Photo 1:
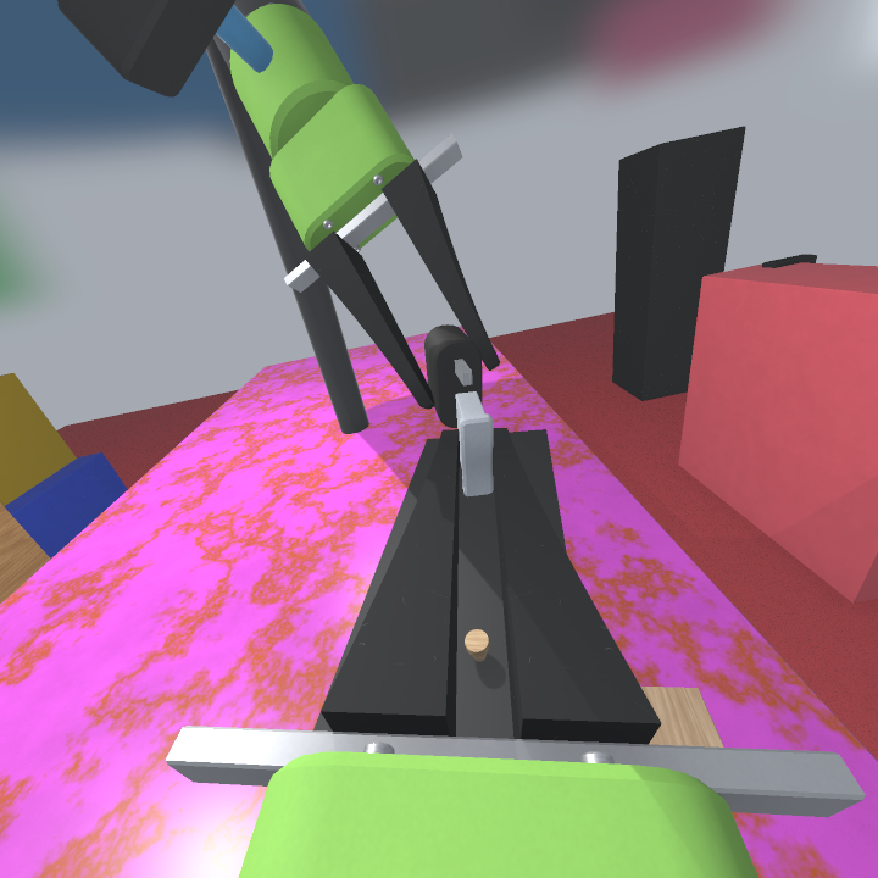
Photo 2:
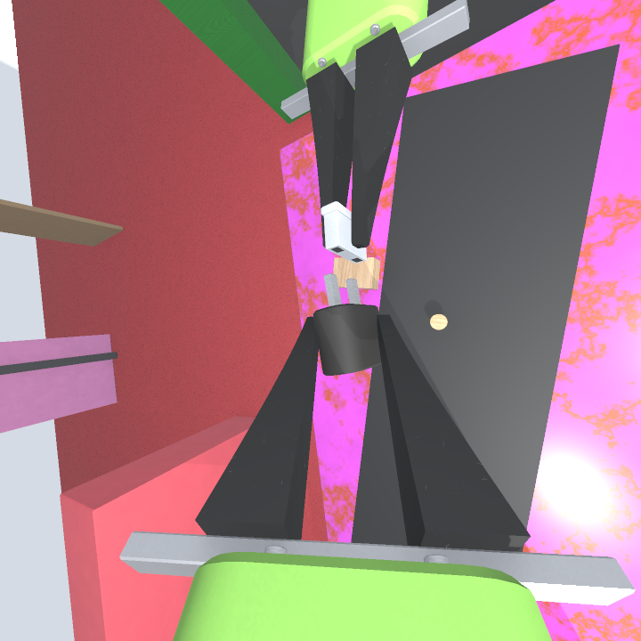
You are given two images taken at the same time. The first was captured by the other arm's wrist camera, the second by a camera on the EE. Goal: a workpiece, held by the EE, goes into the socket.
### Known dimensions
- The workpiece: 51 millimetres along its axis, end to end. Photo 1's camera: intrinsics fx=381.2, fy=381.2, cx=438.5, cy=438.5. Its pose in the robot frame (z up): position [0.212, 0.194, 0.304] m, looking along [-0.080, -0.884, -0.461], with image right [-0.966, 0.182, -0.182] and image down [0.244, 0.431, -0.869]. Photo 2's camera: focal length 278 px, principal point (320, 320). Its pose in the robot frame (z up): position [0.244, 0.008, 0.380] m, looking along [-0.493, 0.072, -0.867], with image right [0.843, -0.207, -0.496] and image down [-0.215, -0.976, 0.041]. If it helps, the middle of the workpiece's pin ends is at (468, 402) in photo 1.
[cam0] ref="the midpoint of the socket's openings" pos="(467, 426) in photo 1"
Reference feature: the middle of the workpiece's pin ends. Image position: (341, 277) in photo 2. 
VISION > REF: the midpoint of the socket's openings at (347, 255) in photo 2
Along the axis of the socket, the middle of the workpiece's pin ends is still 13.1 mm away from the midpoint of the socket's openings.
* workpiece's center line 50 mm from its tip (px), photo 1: (447, 366)
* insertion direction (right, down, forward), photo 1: [0.10, 0.56, -0.82]
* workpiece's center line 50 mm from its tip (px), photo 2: (357, 366)
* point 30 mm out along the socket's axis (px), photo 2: (351, 306)
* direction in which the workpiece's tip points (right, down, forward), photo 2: [-0.17, -0.98, 0.11]
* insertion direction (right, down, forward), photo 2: [-0.05, -0.99, 0.13]
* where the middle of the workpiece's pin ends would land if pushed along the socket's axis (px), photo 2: (339, 254)
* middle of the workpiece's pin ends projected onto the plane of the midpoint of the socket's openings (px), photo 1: (474, 417)

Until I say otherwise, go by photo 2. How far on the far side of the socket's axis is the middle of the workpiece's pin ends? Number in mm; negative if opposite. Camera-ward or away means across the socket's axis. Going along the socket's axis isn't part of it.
-2

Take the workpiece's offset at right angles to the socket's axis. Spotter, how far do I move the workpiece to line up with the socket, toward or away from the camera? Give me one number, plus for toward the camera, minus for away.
-2 mm

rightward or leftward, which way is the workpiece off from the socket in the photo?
leftward

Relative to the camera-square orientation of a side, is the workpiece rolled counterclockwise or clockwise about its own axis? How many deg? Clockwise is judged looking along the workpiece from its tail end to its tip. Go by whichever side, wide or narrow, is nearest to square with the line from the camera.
counterclockwise, 30.0°

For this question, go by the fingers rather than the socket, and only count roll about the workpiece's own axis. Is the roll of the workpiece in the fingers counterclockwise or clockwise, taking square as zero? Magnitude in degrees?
counterclockwise, 31.0°

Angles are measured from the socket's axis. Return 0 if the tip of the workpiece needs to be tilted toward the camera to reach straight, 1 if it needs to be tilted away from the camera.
1

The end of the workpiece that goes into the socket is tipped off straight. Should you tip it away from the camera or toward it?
away

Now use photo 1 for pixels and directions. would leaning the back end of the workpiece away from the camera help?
no

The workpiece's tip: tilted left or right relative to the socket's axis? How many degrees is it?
right, 5.7°

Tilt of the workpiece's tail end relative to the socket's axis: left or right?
left
